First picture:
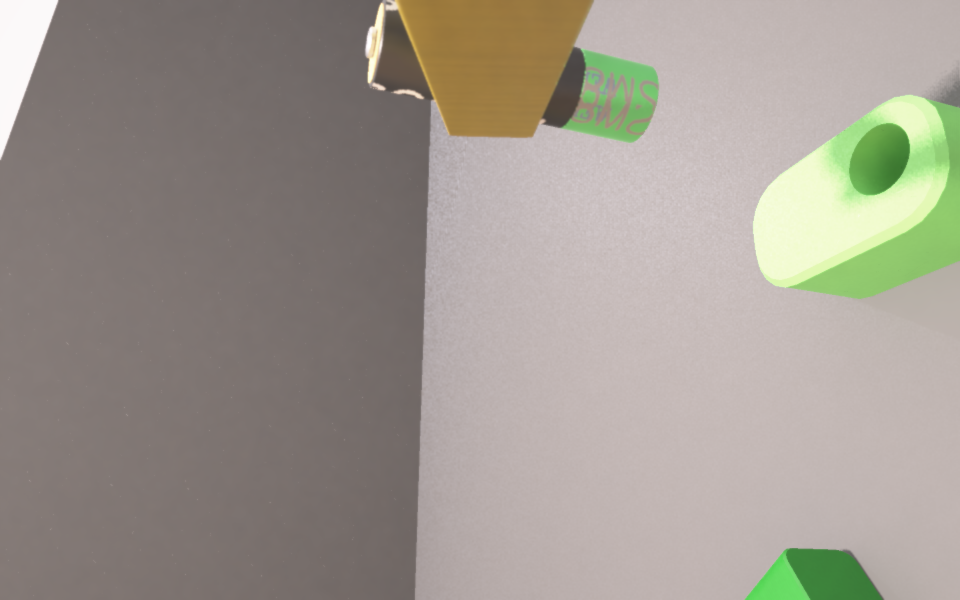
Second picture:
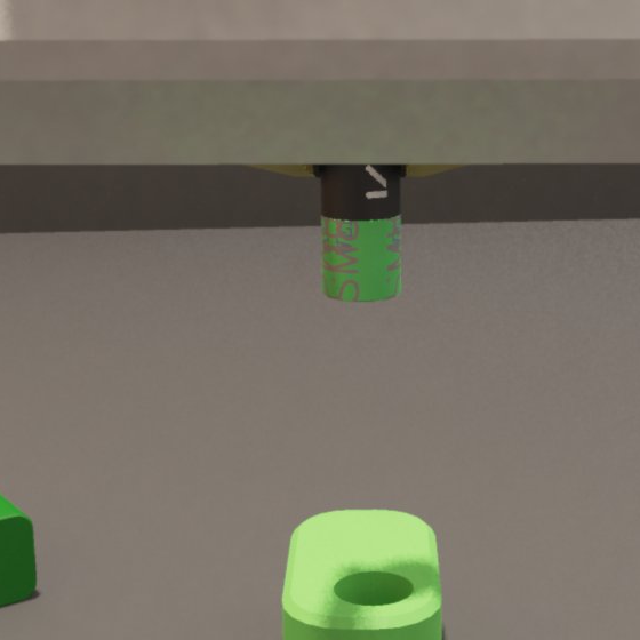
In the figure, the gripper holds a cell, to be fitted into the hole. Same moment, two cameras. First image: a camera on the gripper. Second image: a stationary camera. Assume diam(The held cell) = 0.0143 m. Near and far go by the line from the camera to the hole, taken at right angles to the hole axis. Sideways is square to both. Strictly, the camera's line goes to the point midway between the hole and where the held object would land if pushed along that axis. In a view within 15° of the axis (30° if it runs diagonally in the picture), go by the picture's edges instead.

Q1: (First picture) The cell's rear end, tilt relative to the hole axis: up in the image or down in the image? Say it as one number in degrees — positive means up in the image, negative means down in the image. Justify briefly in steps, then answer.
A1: Tip at [639, 105]
50 mm back along its center line: [375, 43]
If it were straight, that would be at [375, 43]
The difference has a component of 0.2 px up in the image
At about 6.29 px/mm, that's 0.2 / 6.29 = 0.0 mm
Its rear end leans asin(0.0 / 50) = 0° that way
Answer: 0
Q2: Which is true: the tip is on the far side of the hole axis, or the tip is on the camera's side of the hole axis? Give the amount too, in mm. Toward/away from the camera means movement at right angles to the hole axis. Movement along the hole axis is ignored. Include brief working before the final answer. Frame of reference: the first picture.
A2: The first picture: tip at [639, 105], hole at [878, 159]
The second picture: tip at [361, 293], hole at [373, 588]
Let g be the gap along the axis, d the offset away from the first picture's camera, and s the offset downward in the first picture
s ≈ 0.1 mm
In the first picture it looks 41.2 mm out along the axis: 0.73 g + 0.68 d = 41.2
In the second picture it looks -1.8 mm across the axis (right is positive): 0.65 d - 0.76 s = -1.8
Solving: g = 58.9 mm, d = -2.7 mm
Answer: camera's side, 2.7 mm
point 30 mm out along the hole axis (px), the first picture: [760, 132]
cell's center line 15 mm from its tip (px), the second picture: [360, 212]
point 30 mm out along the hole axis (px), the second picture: [372, 441]
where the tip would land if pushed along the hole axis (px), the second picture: [364, 592]
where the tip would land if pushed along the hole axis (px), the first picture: [886, 162]
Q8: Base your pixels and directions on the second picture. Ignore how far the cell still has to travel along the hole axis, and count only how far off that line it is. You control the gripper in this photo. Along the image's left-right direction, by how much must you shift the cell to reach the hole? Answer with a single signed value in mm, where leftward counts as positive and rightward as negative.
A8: -1.8 mm
